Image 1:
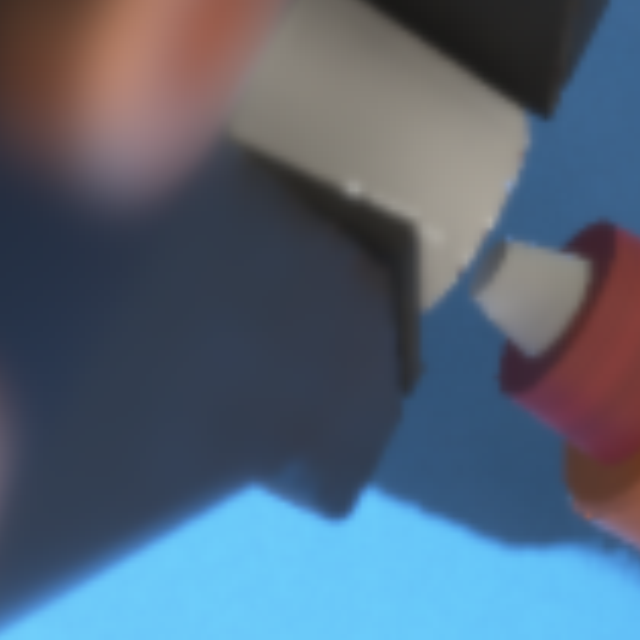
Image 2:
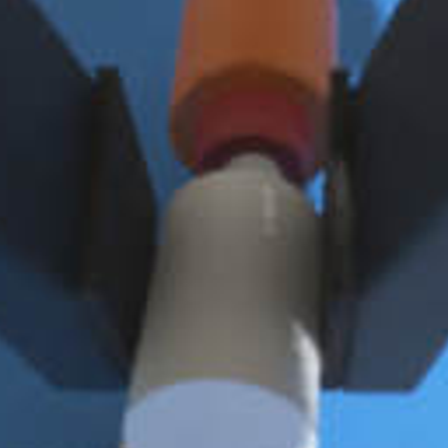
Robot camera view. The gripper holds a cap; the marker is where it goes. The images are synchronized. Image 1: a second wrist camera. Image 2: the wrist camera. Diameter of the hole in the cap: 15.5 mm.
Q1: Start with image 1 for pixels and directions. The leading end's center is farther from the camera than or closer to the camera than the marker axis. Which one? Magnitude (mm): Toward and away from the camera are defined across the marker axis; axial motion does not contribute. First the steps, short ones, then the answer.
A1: Image 1: leading end at (442, 229), marker at (488, 267)
Image 2: leading end at (243, 230), marker at (250, 207)
Let g be the gap along the axis, d the offset away from image 1's camera, and s the offset downward in image 1
s ≈ -0.6 mm
In image 1 it looks 3.6 mm out along the axis: 0.96 g + 0.28 d = 3.6
In image 2 it looks 2.5 mm out along the axis: 0.68 g + 0.71 d + 0.16 s = 2.5
Solving: g = 3.7 mm, d = 0.1 mm
Final answer: 0.1 mm farther
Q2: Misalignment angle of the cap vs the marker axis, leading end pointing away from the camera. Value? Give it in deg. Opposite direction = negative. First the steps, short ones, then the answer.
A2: If it were straight, the cap would be seen about 76° from end-on
It's seen about 74° from end-on
Its back end leans 76 - 74 = 2° closer to the camera, so its leading end points farther from the camera
Final answer: 2
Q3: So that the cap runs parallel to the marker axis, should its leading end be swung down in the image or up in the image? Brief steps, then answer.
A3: Leading end at (442, 229)
10 mm back along its center line: (307, 140)
If it were straight, that would be at (303, 145)
The difference has a component of 6.6 px up in the image
At about 16.71 px/mm, that's 6.6 / 16.71 = 0.4 mm
Its back end leans asin(0.4 / 10) = 2° that way, so its leading end points down in the image
Final answer: up
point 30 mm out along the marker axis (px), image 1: (57, 10)
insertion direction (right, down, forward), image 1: [0.83, 0.51, 0.25]
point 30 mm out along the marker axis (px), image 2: (237, 428)
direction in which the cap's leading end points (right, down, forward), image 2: [0.03, -0.72, 0.69]
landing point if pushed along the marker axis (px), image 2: (245, 207)
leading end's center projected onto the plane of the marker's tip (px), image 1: (493, 259)
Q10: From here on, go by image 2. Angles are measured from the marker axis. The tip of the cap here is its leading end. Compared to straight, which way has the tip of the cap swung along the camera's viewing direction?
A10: Away from the camera
